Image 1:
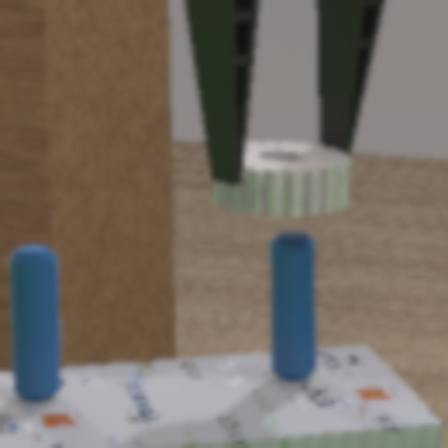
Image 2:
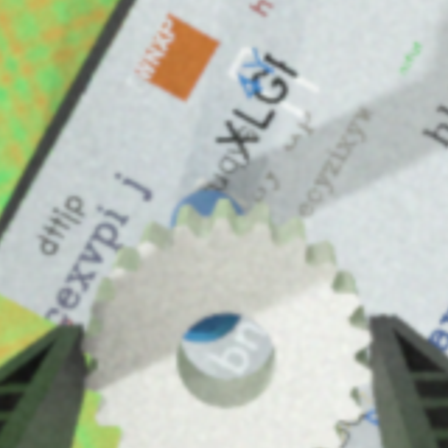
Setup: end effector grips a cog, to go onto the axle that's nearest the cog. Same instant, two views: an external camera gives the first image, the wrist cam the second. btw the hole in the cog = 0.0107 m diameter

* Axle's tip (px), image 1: x=292, y=233
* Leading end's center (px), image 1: x=280, y=199
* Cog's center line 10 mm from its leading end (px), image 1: x=282, y=156
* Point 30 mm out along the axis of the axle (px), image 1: x=291, y=102
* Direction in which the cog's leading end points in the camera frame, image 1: [-0.06, 0.97, 0.22]
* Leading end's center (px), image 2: x=228, y=333
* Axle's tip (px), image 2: x=200, y=307
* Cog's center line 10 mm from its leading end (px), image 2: x=226, y=360
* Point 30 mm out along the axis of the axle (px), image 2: x=189, y=409
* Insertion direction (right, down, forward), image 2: [0.00, -0.28, 0.96]
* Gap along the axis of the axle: 0.84 cm
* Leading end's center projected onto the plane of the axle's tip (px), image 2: x=229, y=308
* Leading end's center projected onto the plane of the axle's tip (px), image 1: x=280, y=235
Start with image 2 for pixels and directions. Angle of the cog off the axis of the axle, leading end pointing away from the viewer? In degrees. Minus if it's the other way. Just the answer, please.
4.0
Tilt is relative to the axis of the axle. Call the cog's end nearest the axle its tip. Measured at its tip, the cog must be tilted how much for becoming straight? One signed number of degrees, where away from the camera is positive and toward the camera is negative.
-4.0°
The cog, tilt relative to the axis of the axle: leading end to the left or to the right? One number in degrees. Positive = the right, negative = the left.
0.3
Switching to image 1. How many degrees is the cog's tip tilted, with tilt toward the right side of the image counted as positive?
-2.7°
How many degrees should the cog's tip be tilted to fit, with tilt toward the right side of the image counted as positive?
2.7°
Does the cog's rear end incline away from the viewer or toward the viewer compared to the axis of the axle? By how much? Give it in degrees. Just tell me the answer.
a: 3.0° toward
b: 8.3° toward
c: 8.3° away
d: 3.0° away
a
